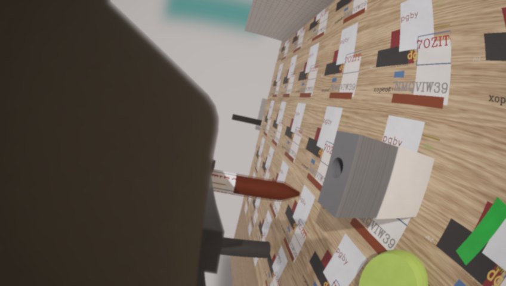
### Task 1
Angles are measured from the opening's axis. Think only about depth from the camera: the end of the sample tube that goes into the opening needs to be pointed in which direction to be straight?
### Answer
Away from the camera

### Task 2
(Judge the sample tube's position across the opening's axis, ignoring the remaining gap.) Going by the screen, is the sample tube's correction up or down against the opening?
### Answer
The correction is up on the screen.

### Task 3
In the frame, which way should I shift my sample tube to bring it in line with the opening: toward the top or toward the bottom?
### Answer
top

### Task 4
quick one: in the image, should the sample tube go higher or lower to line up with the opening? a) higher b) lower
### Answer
a

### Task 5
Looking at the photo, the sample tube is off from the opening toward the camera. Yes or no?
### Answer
No

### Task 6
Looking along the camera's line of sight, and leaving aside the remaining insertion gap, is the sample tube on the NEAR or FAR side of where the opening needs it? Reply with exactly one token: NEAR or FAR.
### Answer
FAR

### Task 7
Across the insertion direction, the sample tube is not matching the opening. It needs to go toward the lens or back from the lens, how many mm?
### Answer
Toward the lens, 13.3 mm.
